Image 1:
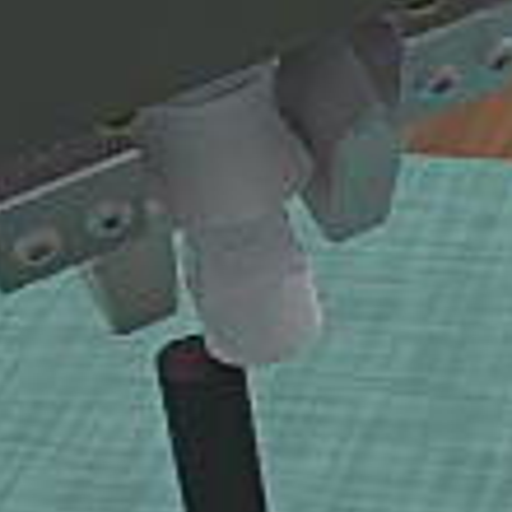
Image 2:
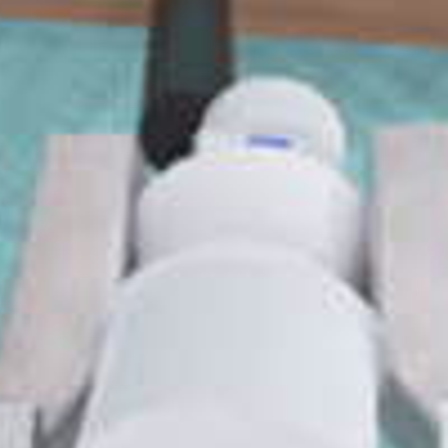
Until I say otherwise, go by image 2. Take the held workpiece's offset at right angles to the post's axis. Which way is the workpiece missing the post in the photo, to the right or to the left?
It's missing it to the right.

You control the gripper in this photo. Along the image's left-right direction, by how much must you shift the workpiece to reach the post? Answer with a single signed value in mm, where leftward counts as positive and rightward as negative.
+9 mm

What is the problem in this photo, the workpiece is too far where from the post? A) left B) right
B

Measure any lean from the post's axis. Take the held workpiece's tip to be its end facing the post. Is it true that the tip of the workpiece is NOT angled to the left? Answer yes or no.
yes

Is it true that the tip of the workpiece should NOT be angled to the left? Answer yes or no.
no

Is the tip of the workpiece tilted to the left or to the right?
The tip is tilted to the right.
